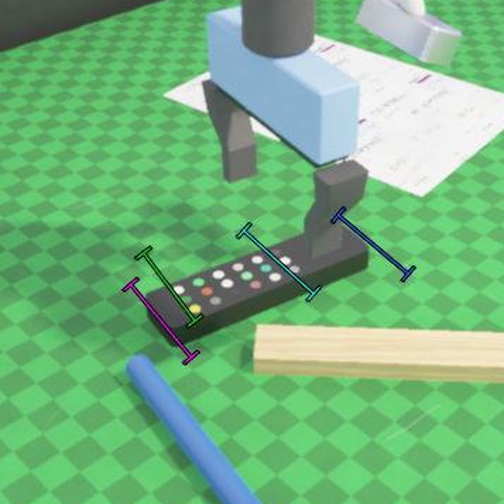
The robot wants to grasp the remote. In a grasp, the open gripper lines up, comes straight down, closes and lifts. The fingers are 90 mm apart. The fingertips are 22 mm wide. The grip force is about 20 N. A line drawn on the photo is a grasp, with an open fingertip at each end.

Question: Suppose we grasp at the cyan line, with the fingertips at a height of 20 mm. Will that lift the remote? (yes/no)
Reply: no
